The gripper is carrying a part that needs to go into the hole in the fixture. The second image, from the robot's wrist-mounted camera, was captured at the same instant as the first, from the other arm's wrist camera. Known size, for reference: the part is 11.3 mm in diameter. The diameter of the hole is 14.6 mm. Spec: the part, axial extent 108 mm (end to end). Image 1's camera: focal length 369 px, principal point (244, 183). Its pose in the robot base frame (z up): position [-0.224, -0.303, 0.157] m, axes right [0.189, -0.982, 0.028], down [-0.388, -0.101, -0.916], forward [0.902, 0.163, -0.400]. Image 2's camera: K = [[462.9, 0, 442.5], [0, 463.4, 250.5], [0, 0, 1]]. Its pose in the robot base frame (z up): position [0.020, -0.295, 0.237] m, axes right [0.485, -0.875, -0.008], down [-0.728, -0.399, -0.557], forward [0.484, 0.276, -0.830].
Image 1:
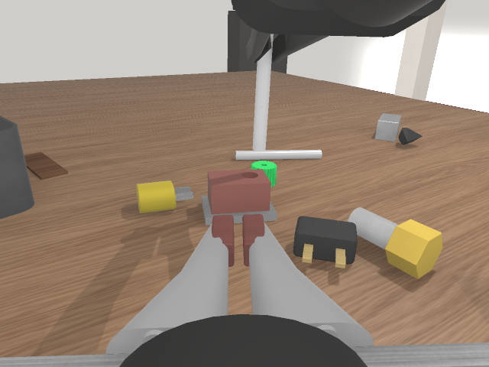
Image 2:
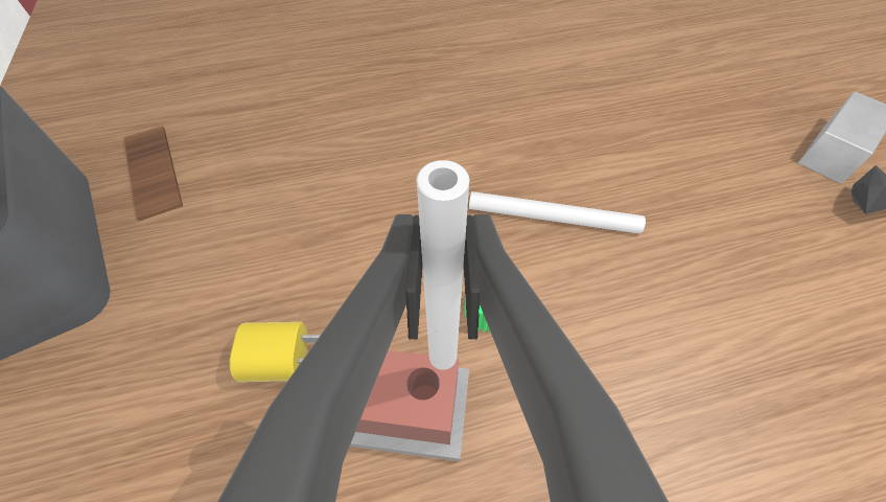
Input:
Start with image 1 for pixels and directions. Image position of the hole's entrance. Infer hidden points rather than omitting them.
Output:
(250, 175)
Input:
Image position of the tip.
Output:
(259, 149)
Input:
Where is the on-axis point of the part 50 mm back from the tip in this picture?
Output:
(262, 91)
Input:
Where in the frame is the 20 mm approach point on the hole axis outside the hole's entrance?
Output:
(250, 153)
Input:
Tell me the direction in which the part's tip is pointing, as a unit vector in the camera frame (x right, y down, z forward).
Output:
[-0.04, 0.91, 0.42]
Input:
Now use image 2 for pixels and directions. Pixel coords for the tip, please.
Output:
(443, 356)
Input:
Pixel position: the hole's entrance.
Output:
(423, 383)
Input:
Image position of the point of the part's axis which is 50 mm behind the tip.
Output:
(443, 301)
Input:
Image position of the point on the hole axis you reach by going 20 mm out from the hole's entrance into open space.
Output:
(421, 367)
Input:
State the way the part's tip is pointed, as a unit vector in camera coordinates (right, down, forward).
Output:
[0.00, 0.54, 0.84]
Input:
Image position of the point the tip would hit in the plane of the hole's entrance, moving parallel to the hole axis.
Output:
(443, 374)
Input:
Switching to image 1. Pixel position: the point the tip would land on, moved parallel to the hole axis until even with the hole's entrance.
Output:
(257, 172)
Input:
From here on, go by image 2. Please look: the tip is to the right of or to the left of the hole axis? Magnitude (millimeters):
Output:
Right, 9 mm
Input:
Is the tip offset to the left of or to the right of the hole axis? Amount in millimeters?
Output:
Right, 9 mm
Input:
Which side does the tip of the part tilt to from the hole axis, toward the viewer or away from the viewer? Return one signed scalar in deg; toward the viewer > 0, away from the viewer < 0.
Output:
-1
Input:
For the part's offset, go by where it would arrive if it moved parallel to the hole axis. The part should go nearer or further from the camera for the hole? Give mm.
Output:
Nearer, 3 mm.
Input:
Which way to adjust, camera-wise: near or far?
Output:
Near.
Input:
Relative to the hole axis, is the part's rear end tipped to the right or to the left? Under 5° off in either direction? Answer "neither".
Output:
neither
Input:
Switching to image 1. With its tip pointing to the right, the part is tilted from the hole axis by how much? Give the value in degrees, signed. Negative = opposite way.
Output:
-1
